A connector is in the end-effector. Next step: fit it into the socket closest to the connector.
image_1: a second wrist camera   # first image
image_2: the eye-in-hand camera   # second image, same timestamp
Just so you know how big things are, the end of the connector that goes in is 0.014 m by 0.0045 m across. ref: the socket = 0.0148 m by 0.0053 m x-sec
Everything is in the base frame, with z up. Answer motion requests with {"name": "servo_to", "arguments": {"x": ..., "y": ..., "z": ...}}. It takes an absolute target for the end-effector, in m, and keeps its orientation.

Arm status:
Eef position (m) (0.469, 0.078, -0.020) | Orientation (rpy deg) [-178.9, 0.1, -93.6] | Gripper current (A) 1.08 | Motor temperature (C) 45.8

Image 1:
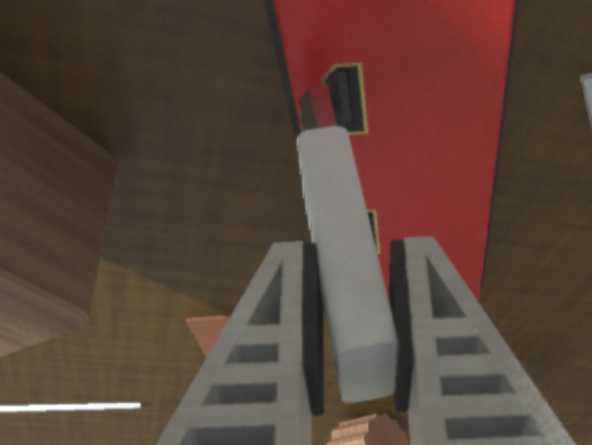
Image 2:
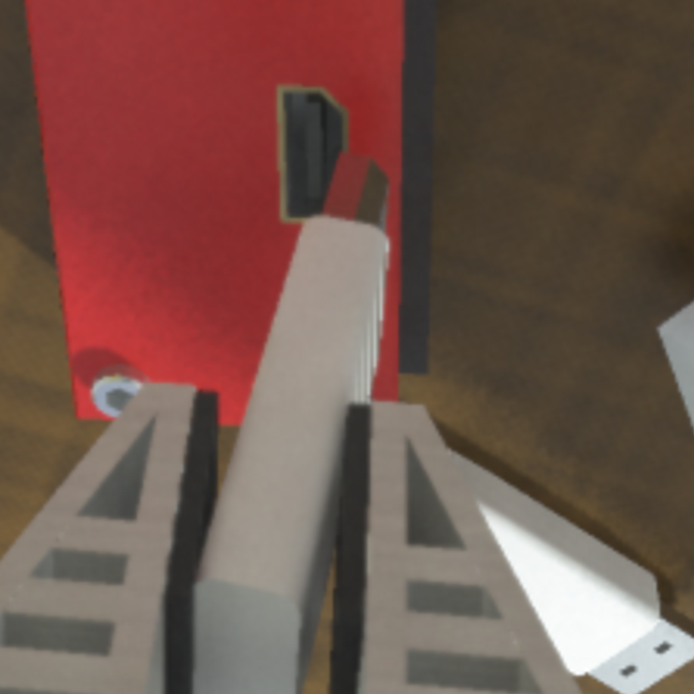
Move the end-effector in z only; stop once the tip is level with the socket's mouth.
{"name": "servo_to", "arguments": {"x": 0.469, "y": 0.078, "z": -0.025}}
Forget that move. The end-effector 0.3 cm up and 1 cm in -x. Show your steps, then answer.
Now at (0.469, 0.078, -0.020)
Move by (-0.010, 0.000, 0.003)
x: 0.469 - 0.010 = 0.459
y: 0.078 + 0.000 = 0.078
z: -0.020 + 0.003 = -0.017
Answer: {"name": "servo_to", "arguments": {"x": 0.459, "y": 0.078, "z": -0.017}}
